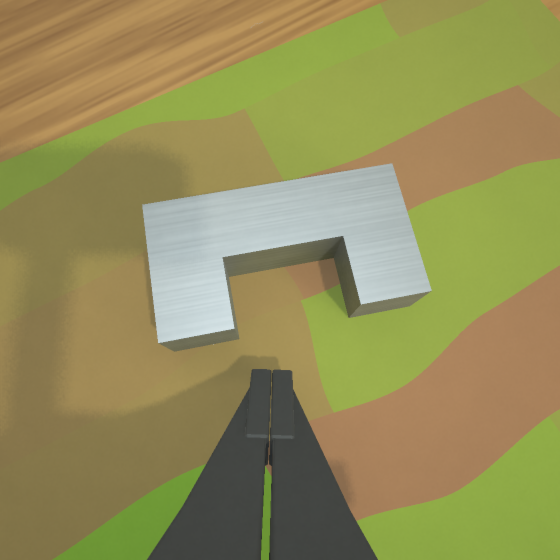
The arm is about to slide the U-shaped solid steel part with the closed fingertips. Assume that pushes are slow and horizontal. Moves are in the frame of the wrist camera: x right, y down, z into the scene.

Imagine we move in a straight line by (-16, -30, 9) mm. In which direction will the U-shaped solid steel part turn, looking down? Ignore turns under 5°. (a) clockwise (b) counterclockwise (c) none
a

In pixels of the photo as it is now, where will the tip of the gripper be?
(223, 282)

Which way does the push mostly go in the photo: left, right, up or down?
up
